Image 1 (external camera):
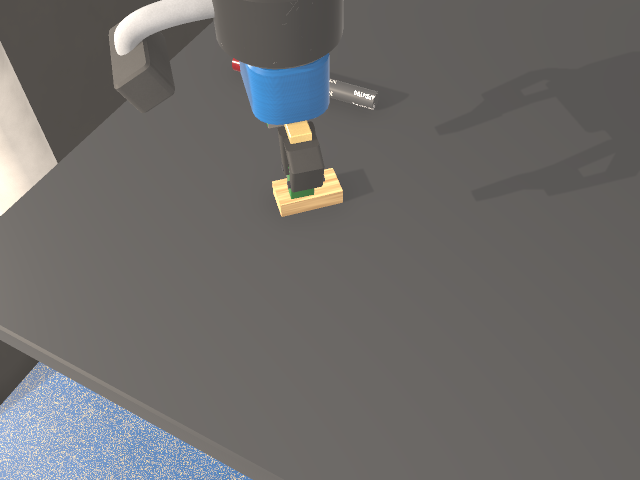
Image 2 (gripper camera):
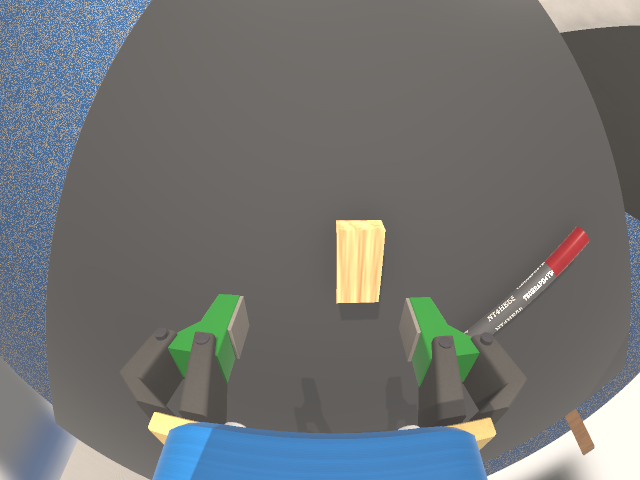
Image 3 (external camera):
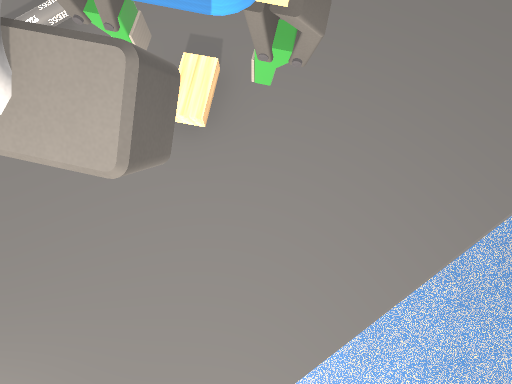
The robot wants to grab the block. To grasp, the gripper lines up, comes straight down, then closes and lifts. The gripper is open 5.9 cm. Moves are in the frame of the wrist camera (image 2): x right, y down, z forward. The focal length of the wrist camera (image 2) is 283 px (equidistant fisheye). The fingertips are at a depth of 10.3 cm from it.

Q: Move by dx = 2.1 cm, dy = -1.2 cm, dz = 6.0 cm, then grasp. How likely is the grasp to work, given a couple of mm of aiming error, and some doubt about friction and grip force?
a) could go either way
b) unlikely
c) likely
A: c

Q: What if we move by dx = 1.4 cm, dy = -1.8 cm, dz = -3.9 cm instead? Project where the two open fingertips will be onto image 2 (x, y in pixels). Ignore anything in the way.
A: (261, 280) and (495, 278)

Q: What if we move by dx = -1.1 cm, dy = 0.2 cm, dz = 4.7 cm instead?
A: (249, 292) and (357, 295)

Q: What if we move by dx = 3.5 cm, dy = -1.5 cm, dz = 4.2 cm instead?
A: (334, 262) and (442, 262)

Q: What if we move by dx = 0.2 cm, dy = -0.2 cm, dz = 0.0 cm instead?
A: (252, 305) and (407, 307)
